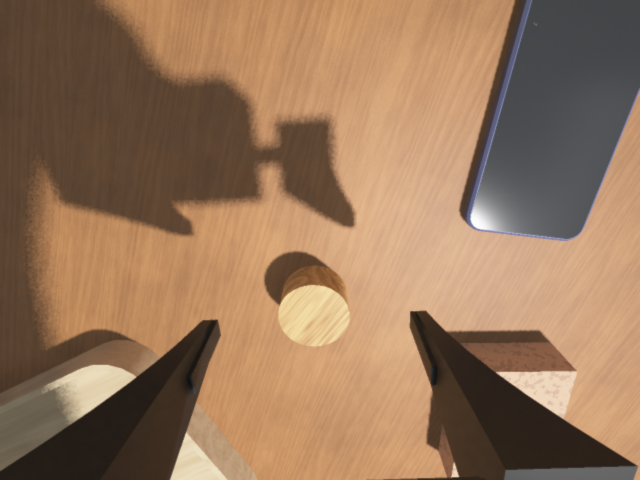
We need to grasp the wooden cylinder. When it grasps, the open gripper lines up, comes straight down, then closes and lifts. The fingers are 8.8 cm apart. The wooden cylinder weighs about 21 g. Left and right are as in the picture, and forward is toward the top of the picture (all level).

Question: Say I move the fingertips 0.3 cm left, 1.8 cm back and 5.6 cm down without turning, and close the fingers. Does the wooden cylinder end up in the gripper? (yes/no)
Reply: yes
